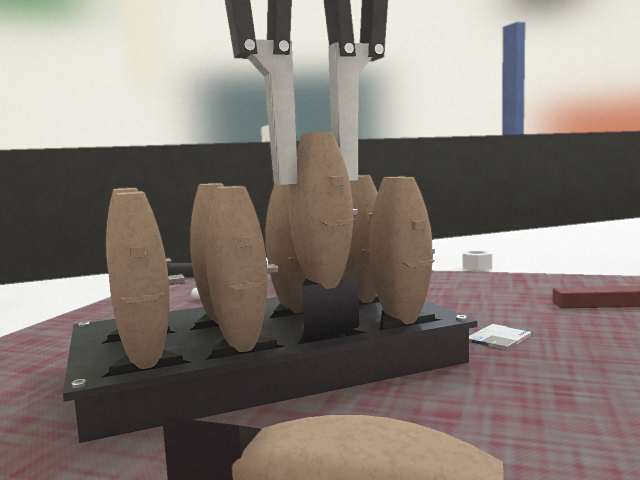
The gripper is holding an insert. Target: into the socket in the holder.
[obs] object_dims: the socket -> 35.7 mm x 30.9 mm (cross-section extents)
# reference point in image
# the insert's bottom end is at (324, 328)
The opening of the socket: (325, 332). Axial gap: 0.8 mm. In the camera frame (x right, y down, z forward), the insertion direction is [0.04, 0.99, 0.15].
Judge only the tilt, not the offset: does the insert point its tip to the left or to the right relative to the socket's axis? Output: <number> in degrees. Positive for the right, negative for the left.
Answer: 0

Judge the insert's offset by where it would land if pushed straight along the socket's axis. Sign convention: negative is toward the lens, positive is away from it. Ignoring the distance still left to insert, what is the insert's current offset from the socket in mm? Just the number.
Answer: 3.2

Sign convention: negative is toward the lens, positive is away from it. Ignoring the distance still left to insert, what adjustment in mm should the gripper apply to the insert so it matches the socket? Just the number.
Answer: -3.2
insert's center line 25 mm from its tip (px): (322, 277)
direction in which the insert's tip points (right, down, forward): [0.04, 0.99, 0.15]
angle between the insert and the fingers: 0°
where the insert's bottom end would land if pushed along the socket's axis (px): (324, 330)
